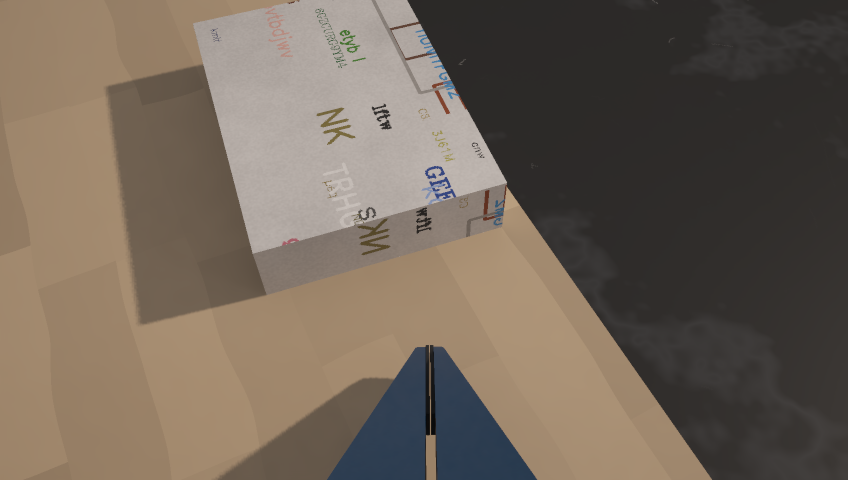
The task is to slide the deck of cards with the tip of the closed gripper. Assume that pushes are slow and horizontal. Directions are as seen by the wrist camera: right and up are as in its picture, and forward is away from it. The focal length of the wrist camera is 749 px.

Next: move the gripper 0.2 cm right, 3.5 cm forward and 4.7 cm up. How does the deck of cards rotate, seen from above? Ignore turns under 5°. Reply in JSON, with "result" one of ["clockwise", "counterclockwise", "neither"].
{"result": "counterclockwise"}
